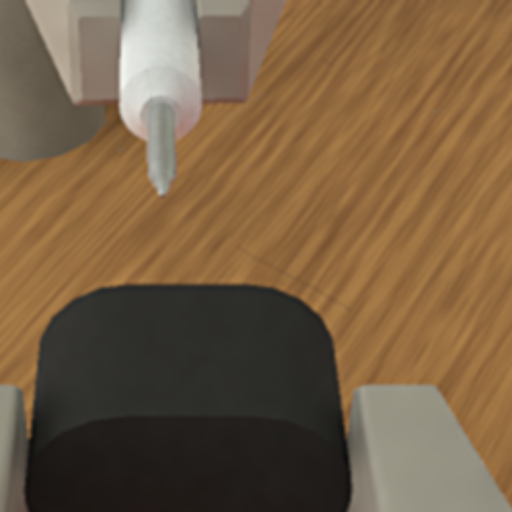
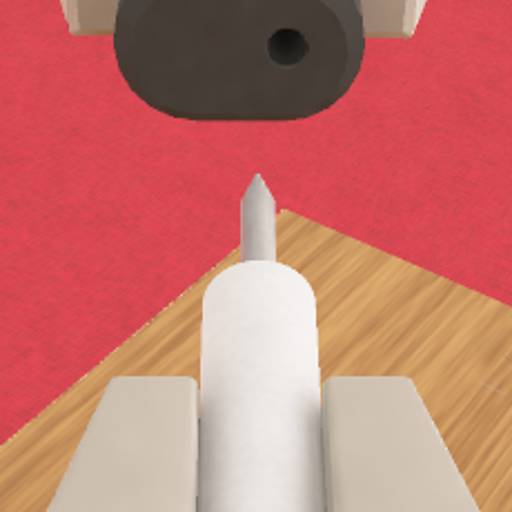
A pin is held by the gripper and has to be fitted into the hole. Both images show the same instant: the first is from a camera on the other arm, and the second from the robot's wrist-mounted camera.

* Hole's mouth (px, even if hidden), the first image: (130, 344)
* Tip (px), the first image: (162, 196)
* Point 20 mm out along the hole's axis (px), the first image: (134, 200)
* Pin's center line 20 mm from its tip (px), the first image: (160, 90)
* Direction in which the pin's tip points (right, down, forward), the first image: [0.02, 0.71, -0.70]
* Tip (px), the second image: (257, 175)
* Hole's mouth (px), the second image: (286, 48)
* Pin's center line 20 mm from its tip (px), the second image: (259, 334)
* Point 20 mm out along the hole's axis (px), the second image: (288, 163)
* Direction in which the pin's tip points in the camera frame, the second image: [0.00, -0.73, 0.68]
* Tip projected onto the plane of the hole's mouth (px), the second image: (259, 52)
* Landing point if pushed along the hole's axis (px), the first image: (162, 348)
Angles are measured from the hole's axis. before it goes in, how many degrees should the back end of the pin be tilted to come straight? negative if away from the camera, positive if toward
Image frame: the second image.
+2.0°
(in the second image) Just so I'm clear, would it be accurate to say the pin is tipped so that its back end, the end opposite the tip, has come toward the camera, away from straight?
No
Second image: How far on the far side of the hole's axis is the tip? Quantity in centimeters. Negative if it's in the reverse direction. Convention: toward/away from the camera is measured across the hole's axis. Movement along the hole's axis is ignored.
0.03
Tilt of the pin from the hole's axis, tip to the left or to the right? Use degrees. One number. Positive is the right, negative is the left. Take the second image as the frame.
-0.9
